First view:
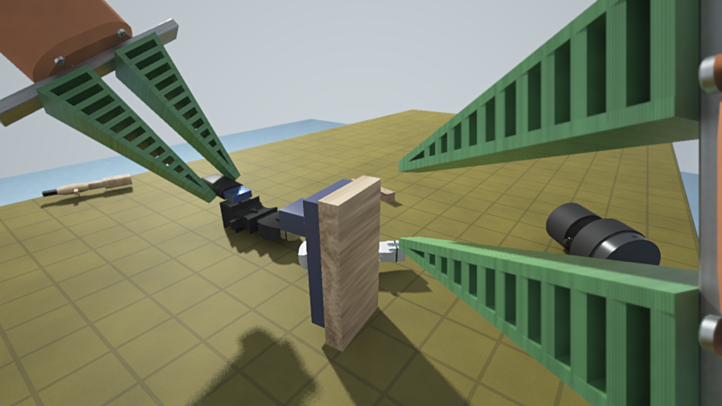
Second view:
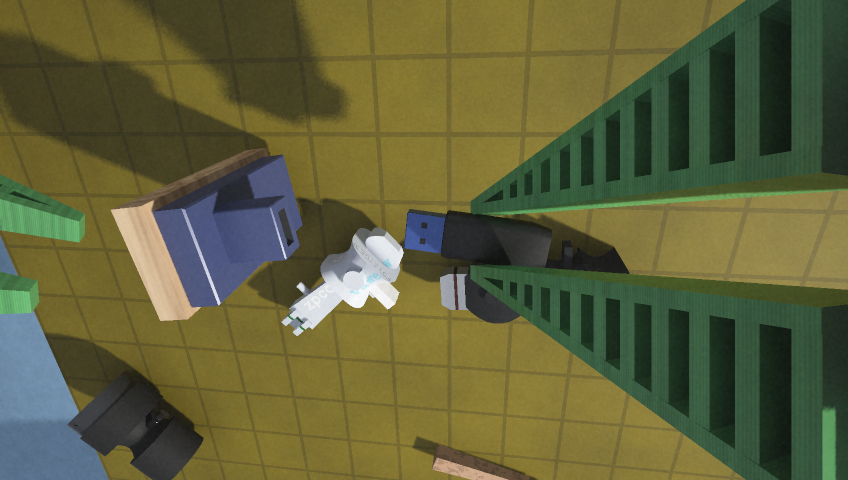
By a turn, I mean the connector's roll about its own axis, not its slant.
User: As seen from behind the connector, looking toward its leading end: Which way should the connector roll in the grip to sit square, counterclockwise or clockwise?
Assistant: Clockwise
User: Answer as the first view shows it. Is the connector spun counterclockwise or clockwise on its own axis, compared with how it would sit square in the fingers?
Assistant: Clockwise
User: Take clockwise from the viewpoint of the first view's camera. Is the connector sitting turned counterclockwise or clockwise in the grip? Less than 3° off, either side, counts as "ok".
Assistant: Clockwise
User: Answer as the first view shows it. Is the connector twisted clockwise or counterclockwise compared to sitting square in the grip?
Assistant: Clockwise
